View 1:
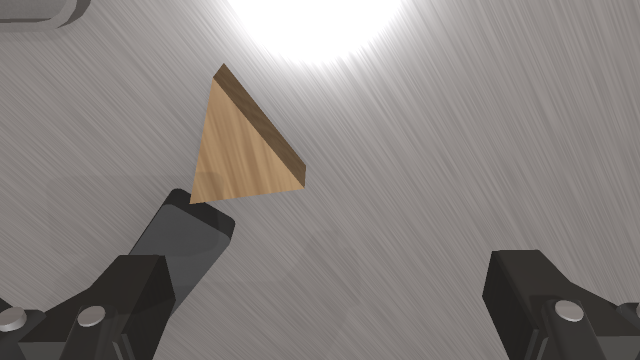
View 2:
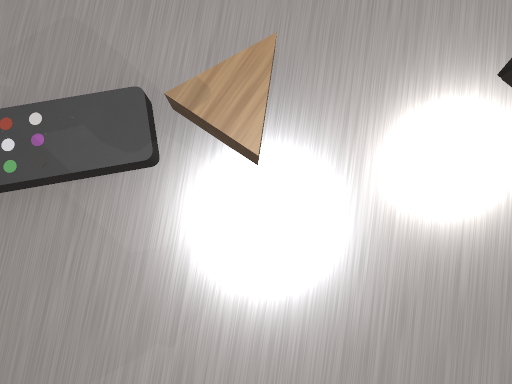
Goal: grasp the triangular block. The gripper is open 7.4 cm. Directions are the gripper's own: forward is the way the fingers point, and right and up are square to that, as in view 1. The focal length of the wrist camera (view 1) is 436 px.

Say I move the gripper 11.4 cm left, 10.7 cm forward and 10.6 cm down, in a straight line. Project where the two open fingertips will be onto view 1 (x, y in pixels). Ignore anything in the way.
(63, 291) and (192, 290)

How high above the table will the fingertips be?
3.0 cm

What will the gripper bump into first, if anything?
Nothing

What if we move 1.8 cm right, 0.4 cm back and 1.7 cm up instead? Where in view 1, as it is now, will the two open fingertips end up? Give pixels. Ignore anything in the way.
(233, 227) and (593, 222)

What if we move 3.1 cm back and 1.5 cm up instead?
(93, 345) and (568, 340)
